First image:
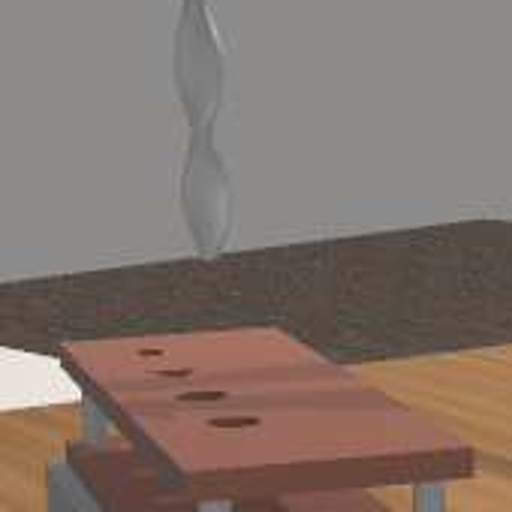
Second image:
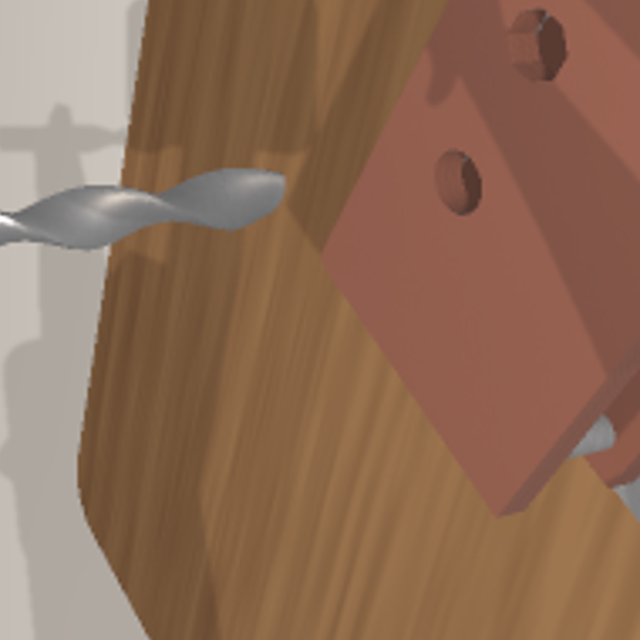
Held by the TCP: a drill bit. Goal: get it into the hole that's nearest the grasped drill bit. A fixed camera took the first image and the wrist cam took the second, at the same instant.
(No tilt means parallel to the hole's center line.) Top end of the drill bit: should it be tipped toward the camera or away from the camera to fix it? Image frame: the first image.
away

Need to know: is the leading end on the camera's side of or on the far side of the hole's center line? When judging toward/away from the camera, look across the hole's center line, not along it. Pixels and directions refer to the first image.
Camera's side

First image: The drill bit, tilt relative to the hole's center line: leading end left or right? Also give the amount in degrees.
1° right
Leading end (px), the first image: (209, 256)
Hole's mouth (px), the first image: (233, 422)
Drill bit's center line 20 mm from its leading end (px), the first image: (201, 125)
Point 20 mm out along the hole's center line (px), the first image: (228, 297)
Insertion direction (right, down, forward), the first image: [0.04, 0.95, 0.30]
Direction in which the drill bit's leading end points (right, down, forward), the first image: [0.05, 0.94, 0.34]
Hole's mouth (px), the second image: (457, 182)
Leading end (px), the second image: (273, 193)
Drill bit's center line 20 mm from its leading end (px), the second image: (131, 212)
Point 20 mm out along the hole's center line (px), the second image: (333, 198)
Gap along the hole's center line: 2.67 cm
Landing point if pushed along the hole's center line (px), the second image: (439, 172)
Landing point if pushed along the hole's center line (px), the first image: (215, 425)
